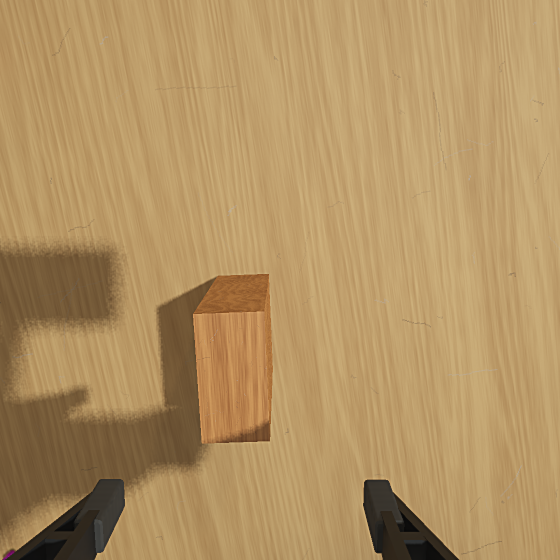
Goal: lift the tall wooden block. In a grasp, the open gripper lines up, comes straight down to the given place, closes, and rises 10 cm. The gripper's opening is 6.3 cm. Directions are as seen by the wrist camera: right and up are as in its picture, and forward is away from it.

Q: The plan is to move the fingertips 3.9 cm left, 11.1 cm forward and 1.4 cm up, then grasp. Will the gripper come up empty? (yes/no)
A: yes
